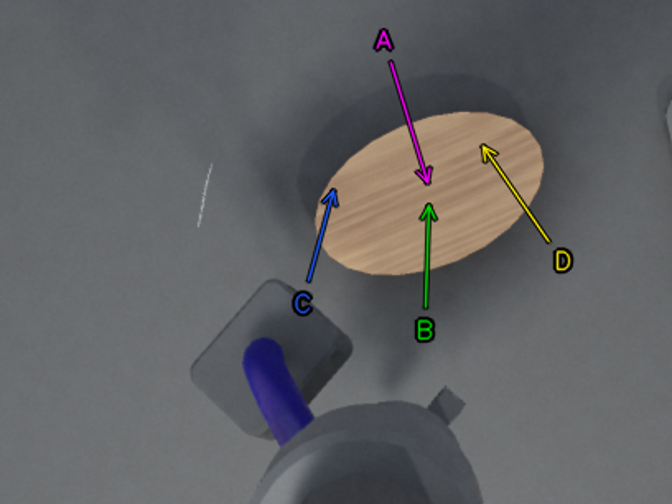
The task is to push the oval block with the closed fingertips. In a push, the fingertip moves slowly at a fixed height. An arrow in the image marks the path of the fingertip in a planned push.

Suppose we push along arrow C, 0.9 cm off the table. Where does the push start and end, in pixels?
From (308, 280) to (333, 191)

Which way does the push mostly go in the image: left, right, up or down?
up

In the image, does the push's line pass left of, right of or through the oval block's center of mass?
Left of it

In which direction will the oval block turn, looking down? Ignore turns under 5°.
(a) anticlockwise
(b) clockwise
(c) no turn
b
